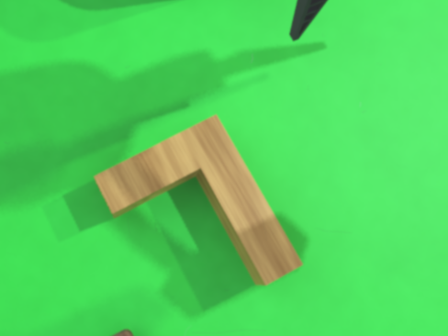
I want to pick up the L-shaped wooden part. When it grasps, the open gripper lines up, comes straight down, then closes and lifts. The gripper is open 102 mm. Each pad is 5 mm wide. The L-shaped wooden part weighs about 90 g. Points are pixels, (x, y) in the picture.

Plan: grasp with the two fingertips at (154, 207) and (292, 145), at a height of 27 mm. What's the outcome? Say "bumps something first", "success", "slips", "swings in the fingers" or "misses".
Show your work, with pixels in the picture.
Way in: clear.
The fingers overlap it by 3 mm from their tips.
Width at the pads: 27 mm
Once gripped, the pads press on it head-on.
Weight: about 90 g
Center of mass: (203, 191), 17 mm horizontally from the middle of where it's gripped
The pads can hold that.
Answer: success
